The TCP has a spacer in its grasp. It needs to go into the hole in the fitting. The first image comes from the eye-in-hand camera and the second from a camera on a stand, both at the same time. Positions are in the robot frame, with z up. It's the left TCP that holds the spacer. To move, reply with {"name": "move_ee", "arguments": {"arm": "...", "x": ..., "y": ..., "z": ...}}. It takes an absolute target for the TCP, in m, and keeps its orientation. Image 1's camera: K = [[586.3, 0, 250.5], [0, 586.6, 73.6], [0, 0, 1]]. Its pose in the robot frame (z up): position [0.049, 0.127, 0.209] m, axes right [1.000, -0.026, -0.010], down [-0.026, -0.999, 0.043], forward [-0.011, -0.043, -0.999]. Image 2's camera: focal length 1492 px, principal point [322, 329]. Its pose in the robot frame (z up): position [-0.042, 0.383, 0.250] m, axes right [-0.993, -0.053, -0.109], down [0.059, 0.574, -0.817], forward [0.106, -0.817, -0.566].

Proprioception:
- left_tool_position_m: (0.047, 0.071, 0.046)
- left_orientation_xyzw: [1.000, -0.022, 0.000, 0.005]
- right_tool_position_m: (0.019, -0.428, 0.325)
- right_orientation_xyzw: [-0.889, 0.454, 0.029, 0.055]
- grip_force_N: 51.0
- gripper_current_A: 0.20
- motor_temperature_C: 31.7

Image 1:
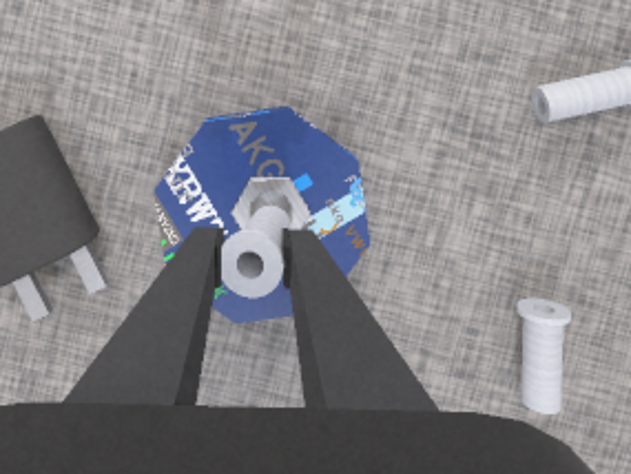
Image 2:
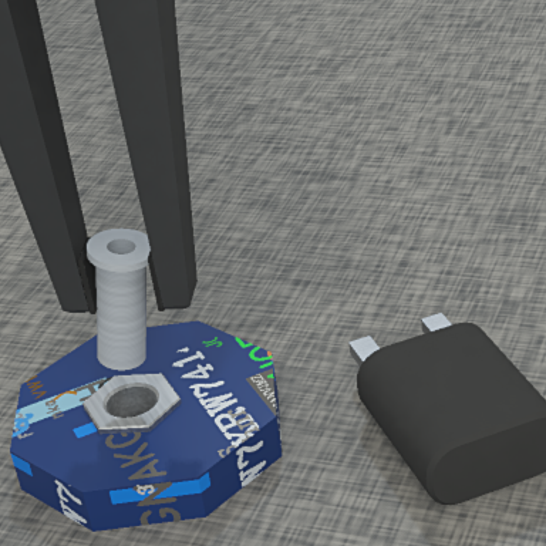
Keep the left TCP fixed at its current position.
{"name": "move_ee", "arguments": {"arm": "left", "x": 0.047, "y": 0.071, "z": 0.046}}
